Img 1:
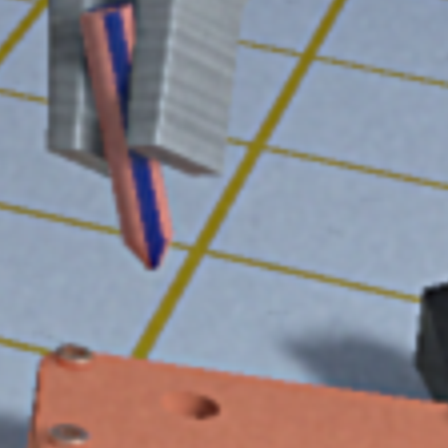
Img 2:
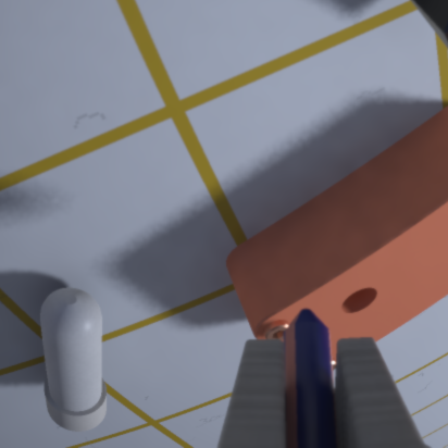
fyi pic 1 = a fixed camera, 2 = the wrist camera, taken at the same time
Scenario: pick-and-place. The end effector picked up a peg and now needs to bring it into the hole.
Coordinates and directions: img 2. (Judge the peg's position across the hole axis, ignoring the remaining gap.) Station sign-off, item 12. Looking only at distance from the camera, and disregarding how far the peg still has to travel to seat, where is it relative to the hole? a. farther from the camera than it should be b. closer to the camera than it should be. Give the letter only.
b

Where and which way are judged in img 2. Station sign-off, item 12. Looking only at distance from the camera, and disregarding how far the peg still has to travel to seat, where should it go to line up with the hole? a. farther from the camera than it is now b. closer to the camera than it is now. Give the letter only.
a

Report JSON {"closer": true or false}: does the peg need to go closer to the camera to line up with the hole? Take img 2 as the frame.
{"closer": false}

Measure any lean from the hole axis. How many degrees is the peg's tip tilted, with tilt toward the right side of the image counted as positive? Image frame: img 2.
19°

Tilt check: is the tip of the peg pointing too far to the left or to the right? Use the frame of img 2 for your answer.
right

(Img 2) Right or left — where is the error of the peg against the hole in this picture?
Left

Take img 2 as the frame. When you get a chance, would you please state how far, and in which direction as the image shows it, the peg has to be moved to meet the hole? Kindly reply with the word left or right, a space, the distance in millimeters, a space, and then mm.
right 11 mm
